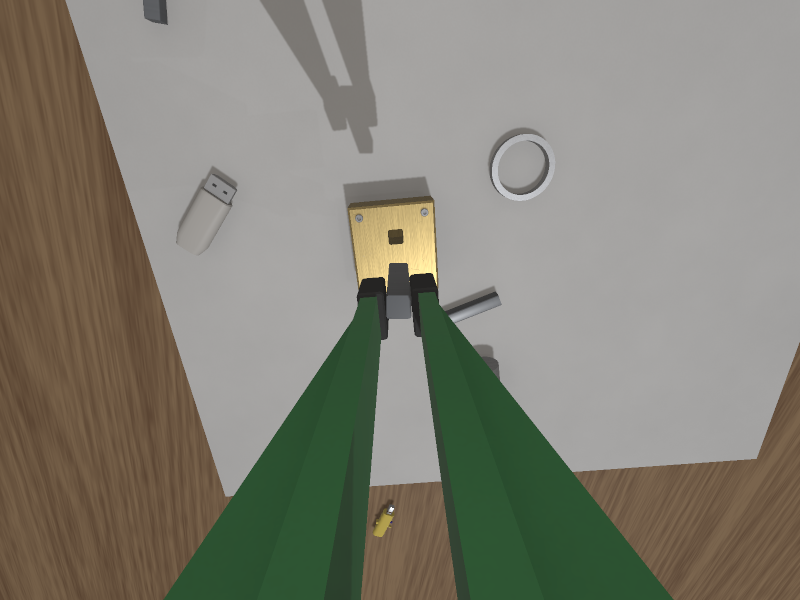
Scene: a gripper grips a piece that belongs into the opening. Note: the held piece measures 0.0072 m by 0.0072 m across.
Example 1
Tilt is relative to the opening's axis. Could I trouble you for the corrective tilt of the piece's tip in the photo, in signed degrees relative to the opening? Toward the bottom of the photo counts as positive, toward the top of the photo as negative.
-3°
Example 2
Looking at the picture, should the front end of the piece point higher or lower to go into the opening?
higher
